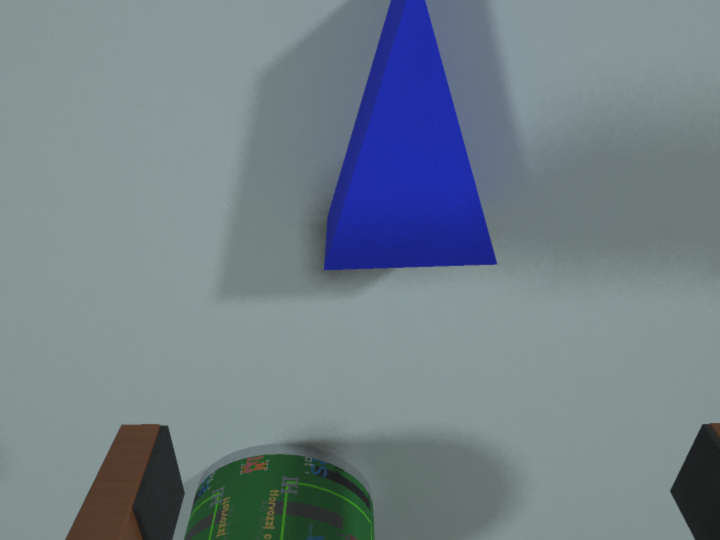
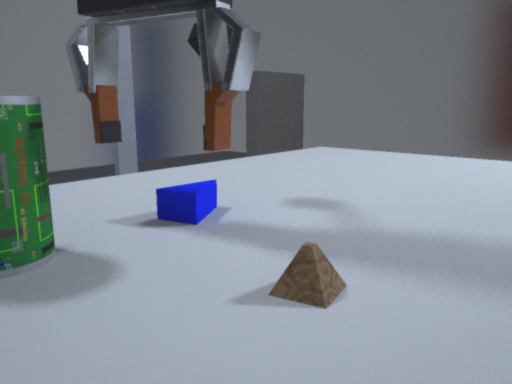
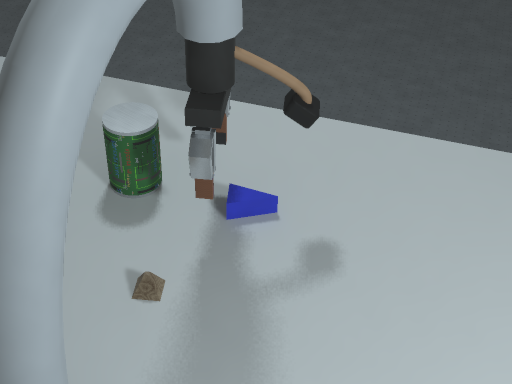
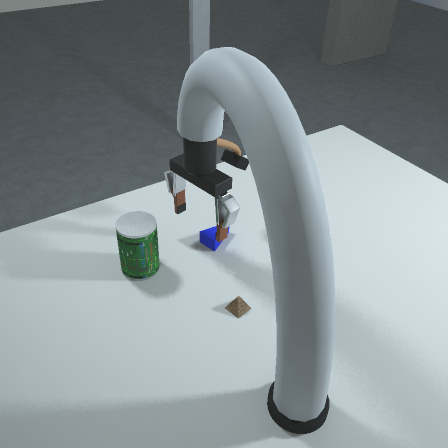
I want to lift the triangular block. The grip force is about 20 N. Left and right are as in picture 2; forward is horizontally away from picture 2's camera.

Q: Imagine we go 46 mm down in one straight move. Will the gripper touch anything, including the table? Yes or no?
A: No
